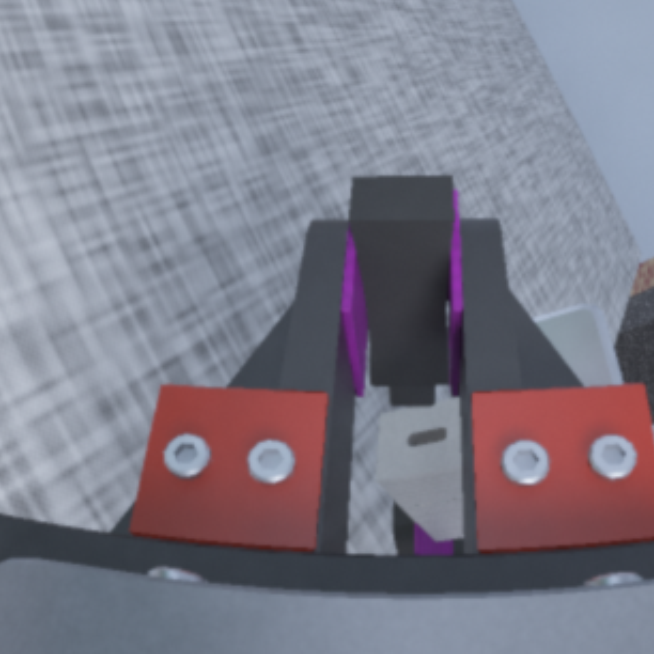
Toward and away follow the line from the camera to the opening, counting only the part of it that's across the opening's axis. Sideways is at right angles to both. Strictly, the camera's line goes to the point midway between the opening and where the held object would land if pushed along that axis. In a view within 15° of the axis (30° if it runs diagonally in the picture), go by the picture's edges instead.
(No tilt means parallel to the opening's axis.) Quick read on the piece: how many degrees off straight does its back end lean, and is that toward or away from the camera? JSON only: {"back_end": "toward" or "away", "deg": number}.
{"back_end": "toward", "deg": 16.9}
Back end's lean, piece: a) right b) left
a
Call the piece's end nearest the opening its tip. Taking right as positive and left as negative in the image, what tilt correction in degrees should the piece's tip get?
15.3°
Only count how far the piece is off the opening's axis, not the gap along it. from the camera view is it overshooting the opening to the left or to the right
to the right
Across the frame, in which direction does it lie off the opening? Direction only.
right
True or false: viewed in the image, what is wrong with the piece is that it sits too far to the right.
True
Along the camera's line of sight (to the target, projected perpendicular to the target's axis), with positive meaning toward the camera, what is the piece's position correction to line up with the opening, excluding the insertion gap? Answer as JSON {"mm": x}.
{"mm": -6}
